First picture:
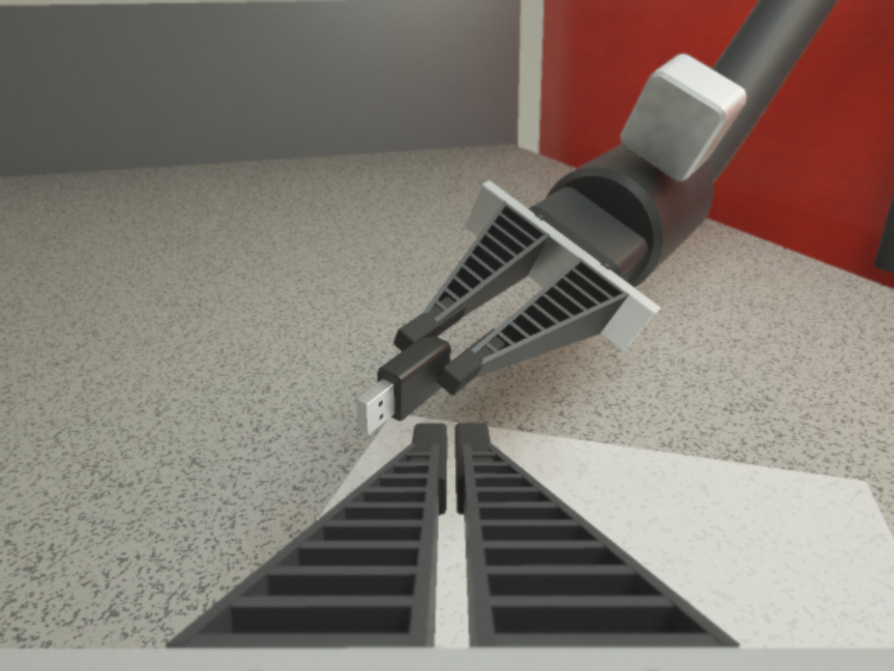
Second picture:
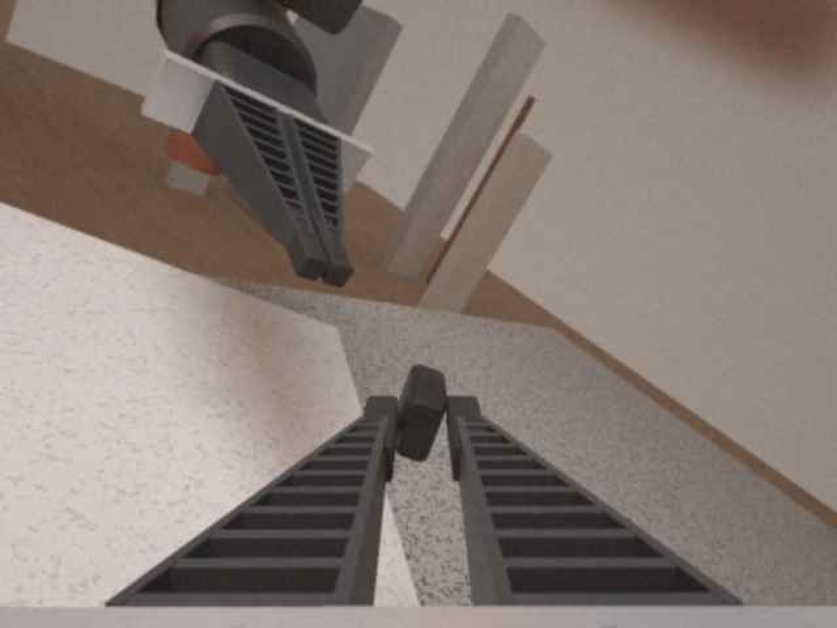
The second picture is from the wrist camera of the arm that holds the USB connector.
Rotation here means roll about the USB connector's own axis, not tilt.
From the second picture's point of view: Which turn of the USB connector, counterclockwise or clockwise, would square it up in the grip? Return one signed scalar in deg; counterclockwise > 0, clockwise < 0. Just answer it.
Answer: +19
